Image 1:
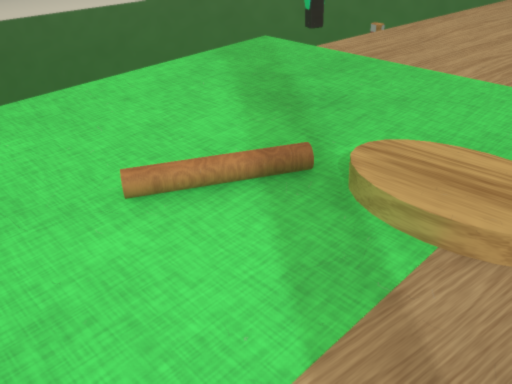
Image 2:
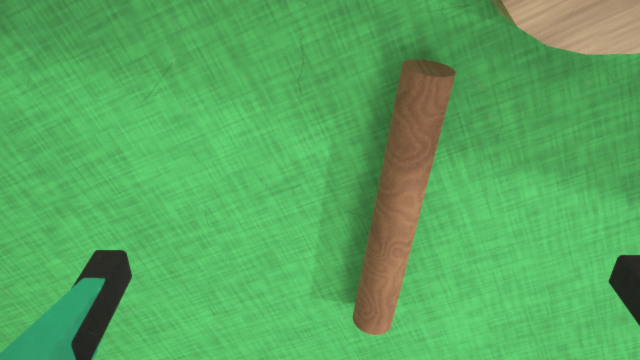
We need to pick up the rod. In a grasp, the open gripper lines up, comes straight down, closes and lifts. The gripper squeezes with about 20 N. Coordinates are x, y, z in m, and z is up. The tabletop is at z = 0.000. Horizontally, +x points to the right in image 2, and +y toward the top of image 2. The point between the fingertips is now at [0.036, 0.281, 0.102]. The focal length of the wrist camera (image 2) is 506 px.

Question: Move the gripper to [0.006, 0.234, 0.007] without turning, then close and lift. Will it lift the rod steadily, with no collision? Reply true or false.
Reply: false

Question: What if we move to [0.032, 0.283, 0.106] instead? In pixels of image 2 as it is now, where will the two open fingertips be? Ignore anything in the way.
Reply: [104, 266] and [606, 271]
